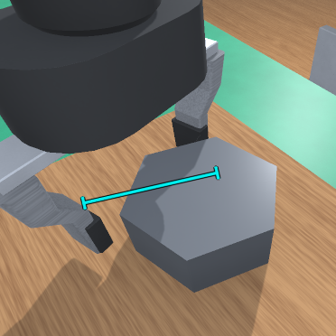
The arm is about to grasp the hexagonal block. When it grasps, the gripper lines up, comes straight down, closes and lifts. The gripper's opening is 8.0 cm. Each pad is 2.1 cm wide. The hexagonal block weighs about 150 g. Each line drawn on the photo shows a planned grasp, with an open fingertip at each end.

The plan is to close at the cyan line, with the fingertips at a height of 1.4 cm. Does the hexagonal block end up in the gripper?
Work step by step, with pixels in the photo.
Open fingertips: (83, 203) and (217, 172)
Way in: a finger hits the hexagonal block at (234, 159).
Answer: No.
